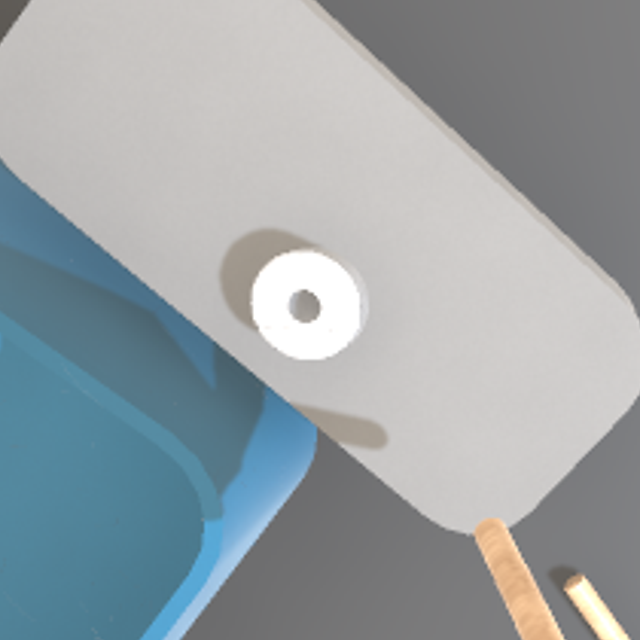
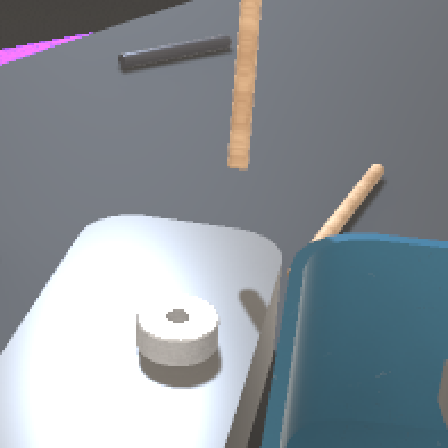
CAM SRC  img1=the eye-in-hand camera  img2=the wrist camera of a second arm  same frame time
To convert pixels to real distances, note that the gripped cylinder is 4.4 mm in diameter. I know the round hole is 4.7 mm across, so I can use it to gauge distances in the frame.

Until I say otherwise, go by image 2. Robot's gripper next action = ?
Swing the gripped cylinder's back end 2° left and 27° closer to the camera, pivoting on its tip. Move the gripped cylinder 10.6 mm left and 37.5 mm closer to the camera. Then slide it straight in.
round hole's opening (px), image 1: x=304, y=306
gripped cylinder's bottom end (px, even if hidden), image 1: x=488, y=528
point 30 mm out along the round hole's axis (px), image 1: x=226, y=342
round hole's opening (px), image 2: x=177, y=316
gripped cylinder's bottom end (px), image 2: x=237, y=168
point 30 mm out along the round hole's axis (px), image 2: x=181, y=172
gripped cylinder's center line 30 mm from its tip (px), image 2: x=248, y=29
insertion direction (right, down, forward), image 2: [-0.01, 0.84, 0.54]
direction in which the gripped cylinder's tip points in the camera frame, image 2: [-0.08, 0.99, 0.11]
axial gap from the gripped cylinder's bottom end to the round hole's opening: 12.5 mm
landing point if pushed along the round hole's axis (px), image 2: x=234, y=219
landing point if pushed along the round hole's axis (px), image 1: x=496, y=498
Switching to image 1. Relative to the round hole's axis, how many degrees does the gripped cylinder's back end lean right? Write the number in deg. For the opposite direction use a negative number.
21
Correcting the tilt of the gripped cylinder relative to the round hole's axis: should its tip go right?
yes
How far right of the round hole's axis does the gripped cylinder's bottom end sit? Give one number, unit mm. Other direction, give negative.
26.5
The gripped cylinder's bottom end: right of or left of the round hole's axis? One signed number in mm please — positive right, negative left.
26.5
